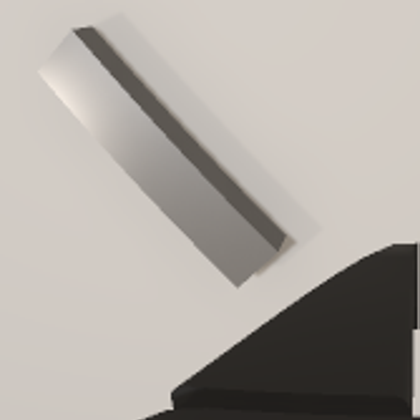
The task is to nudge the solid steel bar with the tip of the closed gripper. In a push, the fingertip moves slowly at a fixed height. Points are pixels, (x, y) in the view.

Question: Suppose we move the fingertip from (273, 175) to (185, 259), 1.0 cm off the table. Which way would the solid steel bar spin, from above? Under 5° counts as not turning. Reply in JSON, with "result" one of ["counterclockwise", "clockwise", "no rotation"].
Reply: {"result": "clockwise"}
